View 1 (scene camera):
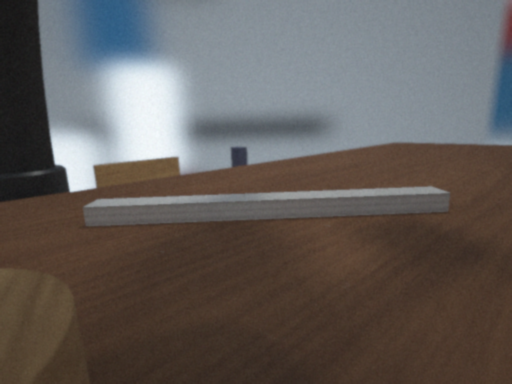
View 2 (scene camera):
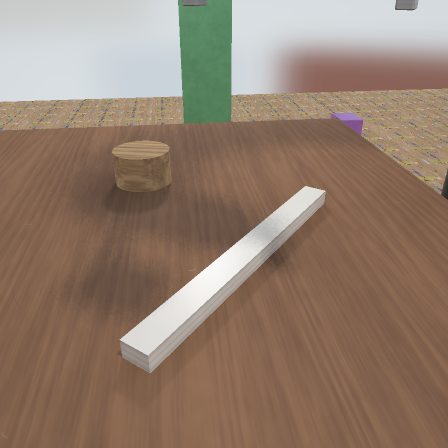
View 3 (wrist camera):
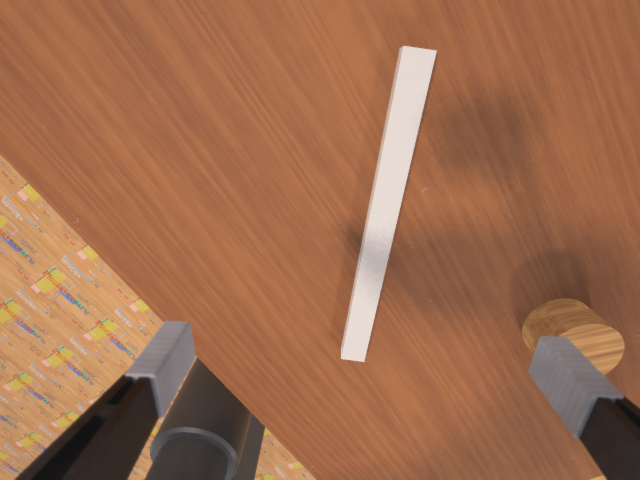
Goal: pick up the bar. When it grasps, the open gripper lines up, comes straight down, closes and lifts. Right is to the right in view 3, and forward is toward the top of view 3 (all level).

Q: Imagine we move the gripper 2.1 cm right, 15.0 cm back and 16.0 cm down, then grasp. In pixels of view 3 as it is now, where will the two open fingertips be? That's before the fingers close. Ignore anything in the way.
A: [309, 359] and [418, 363]

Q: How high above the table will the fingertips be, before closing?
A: 0.7 cm

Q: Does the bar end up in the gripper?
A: No
